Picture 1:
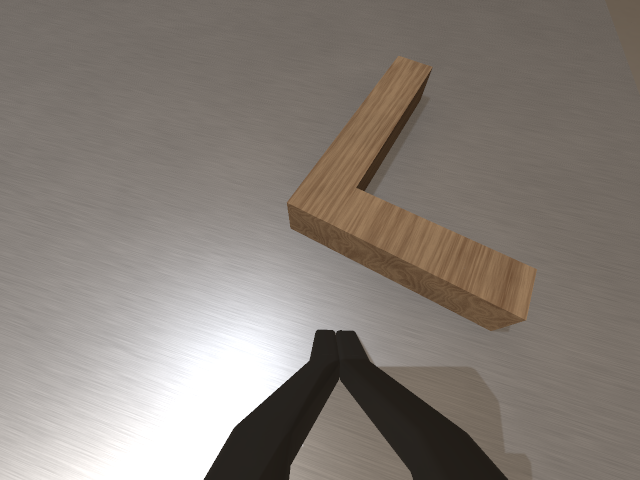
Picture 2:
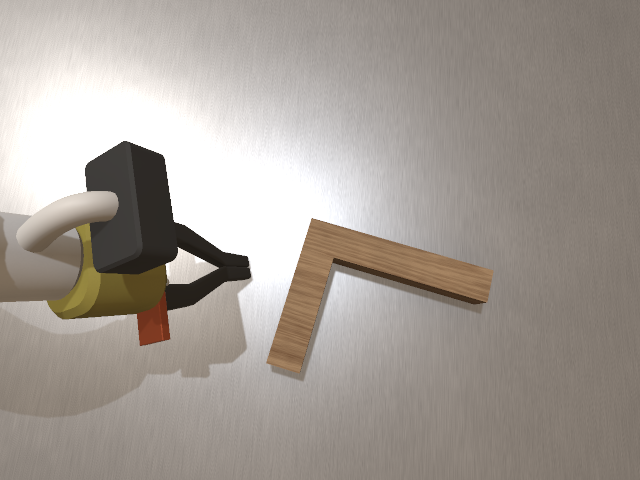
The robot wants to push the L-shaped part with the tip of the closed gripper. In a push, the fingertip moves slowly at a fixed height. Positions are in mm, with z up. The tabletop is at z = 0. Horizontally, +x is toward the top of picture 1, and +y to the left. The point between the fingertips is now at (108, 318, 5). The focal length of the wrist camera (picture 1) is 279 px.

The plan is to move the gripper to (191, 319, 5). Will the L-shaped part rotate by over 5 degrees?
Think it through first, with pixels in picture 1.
The push goes from (335, 339) to (330, 200).
In picture 1, it goes mostly up.
The center of mass is at (385, 178). Projected to the push's height, it's at (382, 186).
The push's line passes left of the center of mass.
Pushing up, left of the center of mass, turns it clockwise.
Answer: Yes.

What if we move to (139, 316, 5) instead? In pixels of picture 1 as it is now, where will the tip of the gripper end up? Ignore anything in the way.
(337, 279)

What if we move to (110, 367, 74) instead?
(171, 296)

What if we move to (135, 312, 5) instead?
(346, 286)

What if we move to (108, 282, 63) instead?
(464, 311)
